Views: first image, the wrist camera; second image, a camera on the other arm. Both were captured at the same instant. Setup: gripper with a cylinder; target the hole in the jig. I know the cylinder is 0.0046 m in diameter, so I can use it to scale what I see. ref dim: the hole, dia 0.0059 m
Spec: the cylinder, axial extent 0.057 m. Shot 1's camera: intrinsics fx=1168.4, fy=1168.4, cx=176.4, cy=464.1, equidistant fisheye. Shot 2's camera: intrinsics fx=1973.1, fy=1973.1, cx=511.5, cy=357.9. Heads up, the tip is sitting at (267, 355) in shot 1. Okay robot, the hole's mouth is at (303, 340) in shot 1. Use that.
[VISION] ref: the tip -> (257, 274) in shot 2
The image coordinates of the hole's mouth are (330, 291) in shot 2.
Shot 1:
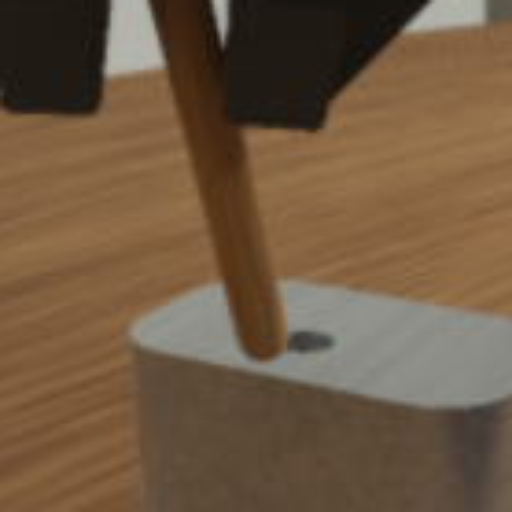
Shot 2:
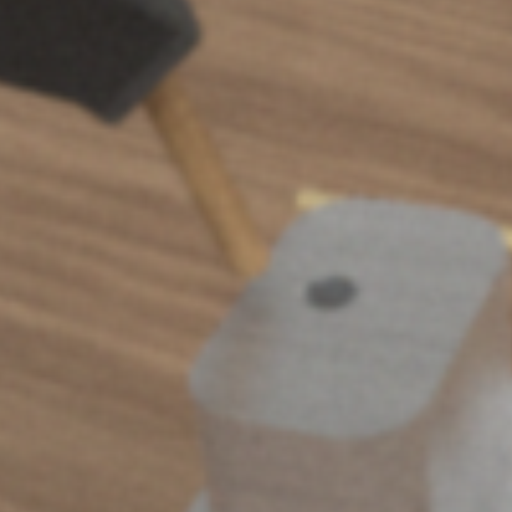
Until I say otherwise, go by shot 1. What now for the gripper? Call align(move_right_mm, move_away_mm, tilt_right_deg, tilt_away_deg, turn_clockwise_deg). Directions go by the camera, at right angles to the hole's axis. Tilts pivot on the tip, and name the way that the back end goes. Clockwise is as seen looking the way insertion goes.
align(3.3, 7.0, 9, 18, 0)
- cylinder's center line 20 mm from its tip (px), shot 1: (220, 162)
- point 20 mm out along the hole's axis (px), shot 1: (300, 131)
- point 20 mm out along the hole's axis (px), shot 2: (312, 124)
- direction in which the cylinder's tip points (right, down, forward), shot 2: [0.36, 0.79, 0.50]
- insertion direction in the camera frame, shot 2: [0.03, 0.79, 0.61]
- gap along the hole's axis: 1.3 mm
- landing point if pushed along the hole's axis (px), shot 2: (259, 284)
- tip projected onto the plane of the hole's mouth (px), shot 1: (267, 368)
